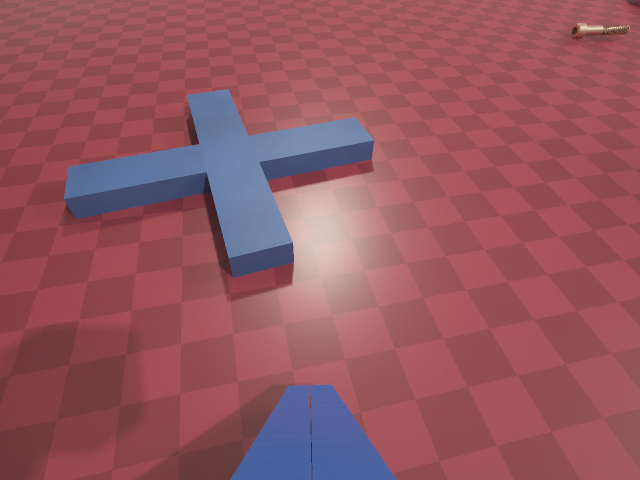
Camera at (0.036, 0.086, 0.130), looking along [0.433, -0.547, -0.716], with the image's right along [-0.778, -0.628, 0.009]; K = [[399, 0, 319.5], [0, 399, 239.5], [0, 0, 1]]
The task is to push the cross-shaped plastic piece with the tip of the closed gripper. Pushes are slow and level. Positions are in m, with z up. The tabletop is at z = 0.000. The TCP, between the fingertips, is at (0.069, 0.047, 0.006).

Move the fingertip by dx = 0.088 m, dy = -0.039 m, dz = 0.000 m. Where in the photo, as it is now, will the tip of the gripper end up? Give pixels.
(218, 214)

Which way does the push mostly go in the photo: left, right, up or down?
up

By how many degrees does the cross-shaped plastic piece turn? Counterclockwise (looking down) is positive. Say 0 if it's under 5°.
-9
